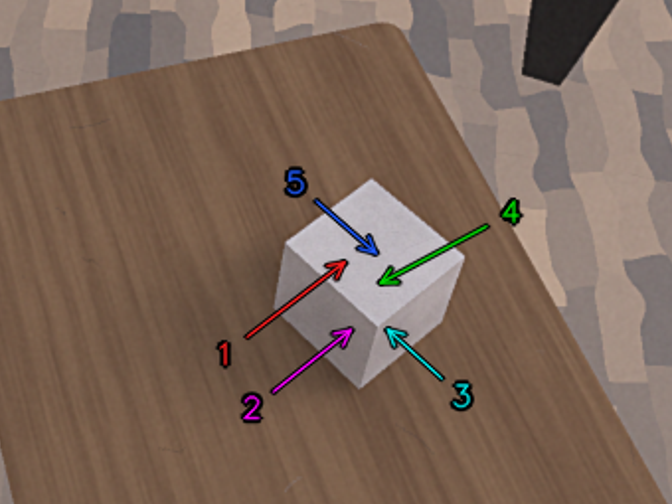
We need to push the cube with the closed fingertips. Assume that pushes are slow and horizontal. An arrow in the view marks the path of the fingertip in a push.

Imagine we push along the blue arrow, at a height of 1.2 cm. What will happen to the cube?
It slides, and turns clockwise by about 25° (seen from above).
